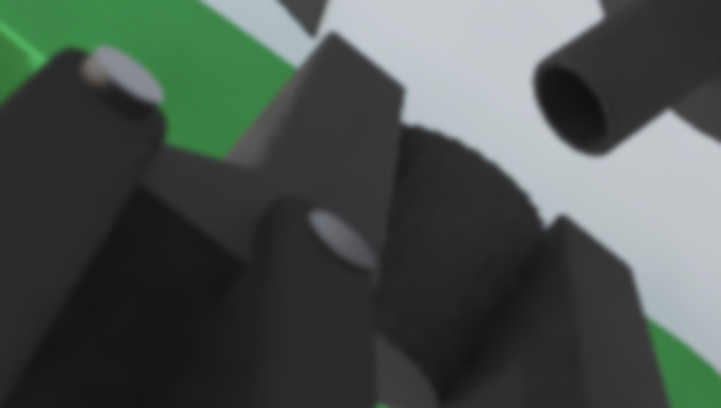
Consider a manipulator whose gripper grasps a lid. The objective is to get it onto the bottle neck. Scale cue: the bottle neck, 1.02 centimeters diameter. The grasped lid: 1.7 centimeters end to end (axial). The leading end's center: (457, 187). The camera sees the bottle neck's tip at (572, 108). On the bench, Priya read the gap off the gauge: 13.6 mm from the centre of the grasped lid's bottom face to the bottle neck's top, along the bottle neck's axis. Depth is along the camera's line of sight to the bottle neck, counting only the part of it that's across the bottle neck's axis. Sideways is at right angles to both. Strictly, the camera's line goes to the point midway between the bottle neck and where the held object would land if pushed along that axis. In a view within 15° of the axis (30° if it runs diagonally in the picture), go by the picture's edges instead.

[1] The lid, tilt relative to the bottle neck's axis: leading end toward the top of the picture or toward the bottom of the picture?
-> Up
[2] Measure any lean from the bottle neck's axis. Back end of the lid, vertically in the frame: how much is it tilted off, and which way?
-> 20°, down
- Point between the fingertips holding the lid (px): (413, 232)
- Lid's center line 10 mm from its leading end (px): (396, 281)
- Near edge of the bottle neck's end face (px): (600, 89)
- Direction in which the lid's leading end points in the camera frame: [0.52, -0.75, 0.41]
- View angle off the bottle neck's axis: 56 degrees
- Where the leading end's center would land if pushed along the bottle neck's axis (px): (568, 110)
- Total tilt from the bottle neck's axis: 20 degrees
